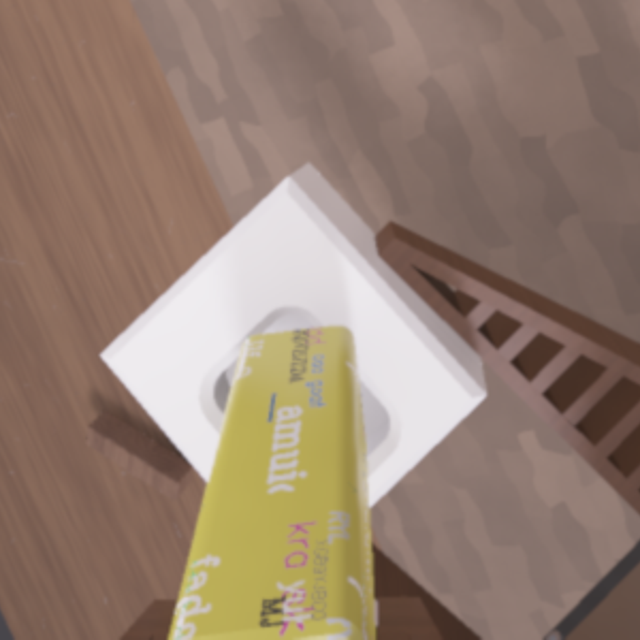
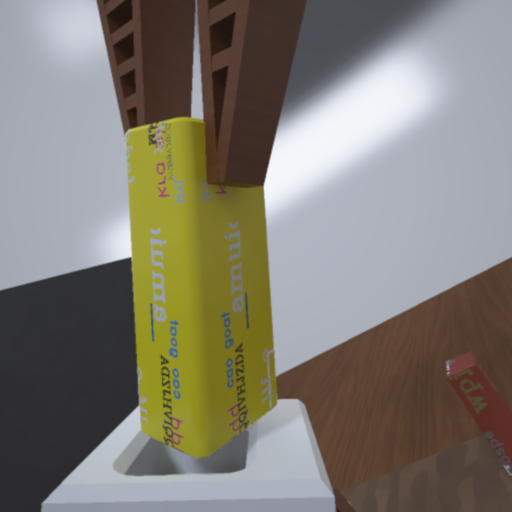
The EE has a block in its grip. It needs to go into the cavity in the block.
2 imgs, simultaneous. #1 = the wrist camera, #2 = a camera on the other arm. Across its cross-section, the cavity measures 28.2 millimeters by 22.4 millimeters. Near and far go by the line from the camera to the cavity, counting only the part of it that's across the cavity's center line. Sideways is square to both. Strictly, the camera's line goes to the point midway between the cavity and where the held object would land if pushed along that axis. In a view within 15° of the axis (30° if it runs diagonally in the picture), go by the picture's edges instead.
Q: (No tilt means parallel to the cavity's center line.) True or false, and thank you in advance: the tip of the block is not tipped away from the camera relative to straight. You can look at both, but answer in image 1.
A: True

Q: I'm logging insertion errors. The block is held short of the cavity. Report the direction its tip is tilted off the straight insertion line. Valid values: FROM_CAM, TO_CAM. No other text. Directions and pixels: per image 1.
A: TO_CAM

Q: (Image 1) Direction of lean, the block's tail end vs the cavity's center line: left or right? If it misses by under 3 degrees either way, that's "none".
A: Right

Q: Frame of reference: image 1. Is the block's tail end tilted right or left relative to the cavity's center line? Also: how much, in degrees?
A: 9 degrees right

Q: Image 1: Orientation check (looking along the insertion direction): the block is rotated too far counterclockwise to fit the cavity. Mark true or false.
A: False

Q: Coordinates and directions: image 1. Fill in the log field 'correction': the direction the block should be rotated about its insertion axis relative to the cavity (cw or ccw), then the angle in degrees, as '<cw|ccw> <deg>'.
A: ccw 38

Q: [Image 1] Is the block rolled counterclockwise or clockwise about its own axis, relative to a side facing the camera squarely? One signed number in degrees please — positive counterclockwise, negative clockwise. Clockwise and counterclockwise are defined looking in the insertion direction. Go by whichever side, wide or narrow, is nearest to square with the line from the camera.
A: 11

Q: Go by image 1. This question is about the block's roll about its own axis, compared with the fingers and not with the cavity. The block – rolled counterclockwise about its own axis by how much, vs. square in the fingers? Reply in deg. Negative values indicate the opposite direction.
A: 5

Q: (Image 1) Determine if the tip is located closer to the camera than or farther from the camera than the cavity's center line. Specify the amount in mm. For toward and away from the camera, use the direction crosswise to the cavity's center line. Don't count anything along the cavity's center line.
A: 4 mm closer

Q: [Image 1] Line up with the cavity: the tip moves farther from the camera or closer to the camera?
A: Farther
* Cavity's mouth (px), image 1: (299, 412)
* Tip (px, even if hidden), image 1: (304, 397)
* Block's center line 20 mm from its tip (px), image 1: (298, 472)
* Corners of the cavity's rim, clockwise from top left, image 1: (199, 394), (291, 306), (400, 429), (306, 519)
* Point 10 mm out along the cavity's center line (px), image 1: (289, 436)
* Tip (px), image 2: (212, 418)
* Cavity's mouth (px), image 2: (193, 440)
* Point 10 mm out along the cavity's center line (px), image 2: (194, 388)
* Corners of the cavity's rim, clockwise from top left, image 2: (156, 419), (249, 417), (244, 468), (117, 471)
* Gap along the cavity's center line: 4 mm
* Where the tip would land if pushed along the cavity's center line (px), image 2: (212, 437)
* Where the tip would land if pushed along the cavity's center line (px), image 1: (307, 389)

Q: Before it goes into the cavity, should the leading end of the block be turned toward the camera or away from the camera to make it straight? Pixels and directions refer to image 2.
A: toward

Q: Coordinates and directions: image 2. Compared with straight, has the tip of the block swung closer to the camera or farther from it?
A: farther

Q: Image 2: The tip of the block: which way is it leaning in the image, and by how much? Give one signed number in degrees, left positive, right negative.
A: -3°
